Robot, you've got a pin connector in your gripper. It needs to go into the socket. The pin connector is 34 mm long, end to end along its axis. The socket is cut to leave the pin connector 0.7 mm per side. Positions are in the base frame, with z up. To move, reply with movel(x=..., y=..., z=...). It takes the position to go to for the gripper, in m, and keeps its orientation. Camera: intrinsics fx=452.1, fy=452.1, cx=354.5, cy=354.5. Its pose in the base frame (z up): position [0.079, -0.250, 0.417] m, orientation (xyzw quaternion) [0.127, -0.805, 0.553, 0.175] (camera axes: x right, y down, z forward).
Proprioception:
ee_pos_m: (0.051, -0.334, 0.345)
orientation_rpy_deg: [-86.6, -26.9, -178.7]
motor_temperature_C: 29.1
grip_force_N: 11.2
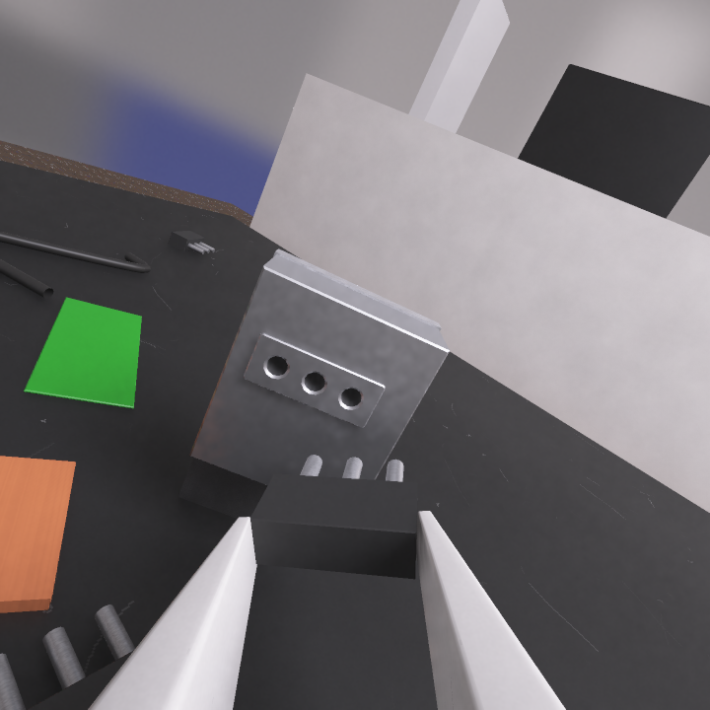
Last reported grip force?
11.2 N
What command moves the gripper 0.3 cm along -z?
movel(x=0.051, y=-0.334, z=0.342)
